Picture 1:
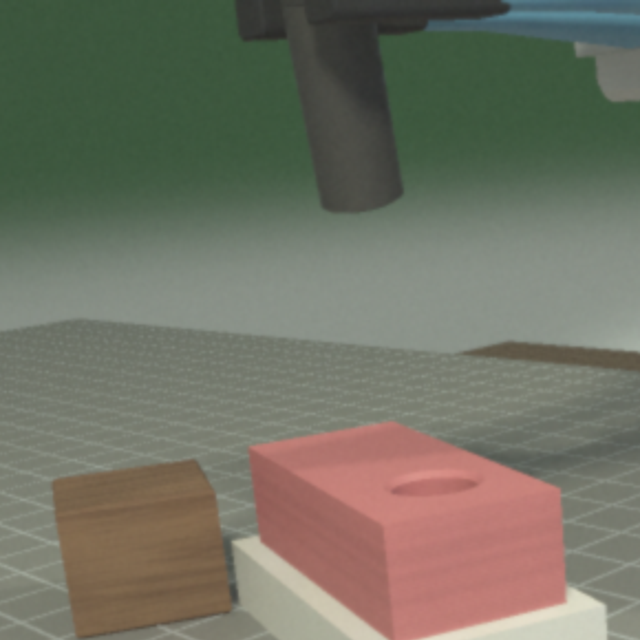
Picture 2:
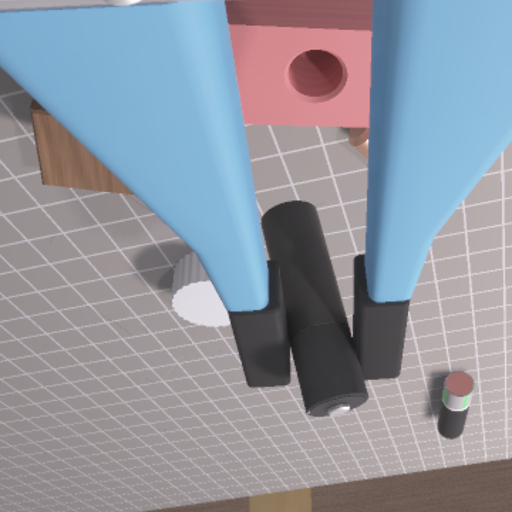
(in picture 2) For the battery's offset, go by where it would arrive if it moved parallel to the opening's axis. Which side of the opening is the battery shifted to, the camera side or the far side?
The far side, 3.8 mm.
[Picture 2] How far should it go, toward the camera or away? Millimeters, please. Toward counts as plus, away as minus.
+3.8 mm
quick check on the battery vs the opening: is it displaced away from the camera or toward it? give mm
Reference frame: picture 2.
away from the camera, 3.8 mm
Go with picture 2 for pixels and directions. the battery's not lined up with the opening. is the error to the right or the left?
to the left
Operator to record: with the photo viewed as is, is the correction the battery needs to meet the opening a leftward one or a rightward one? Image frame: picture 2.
Rightward
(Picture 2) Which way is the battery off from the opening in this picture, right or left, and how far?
Left, 9.3 mm
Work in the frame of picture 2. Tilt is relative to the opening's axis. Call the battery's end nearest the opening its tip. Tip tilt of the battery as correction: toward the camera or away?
As correction, the tip should be tilted 11° away from the camera.
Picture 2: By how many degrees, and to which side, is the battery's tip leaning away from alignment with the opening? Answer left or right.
10 degrees, left
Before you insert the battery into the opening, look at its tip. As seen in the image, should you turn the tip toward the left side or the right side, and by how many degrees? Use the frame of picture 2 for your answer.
The right side, 10 degrees
